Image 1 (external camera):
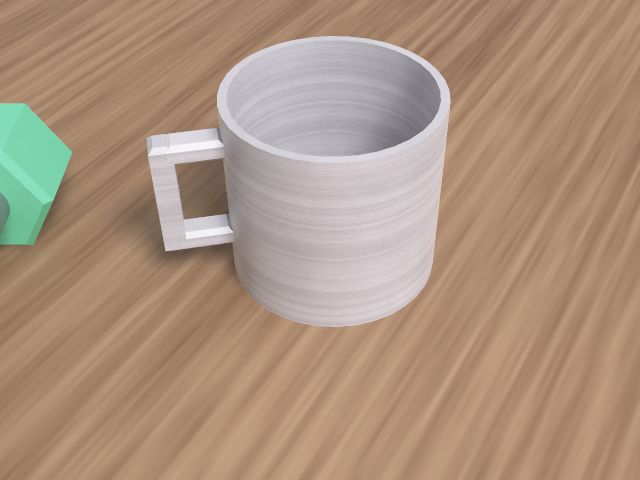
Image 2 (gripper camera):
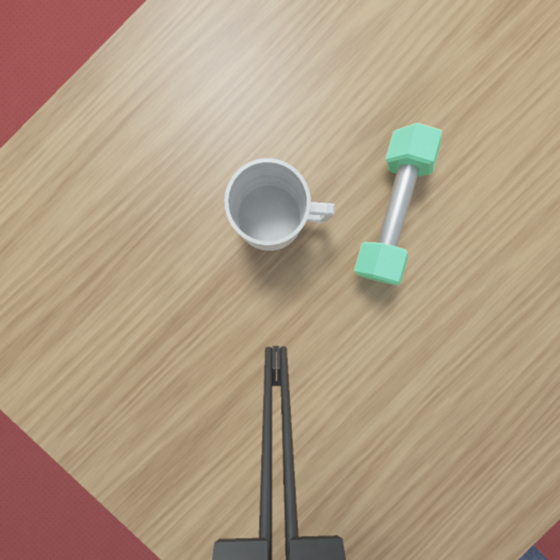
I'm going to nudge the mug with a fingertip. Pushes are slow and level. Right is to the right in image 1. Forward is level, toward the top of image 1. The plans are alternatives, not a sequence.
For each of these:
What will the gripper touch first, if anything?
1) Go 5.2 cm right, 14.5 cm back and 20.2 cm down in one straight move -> The mug
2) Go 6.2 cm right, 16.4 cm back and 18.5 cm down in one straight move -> The mug
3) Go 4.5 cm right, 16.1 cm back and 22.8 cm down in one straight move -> The mug
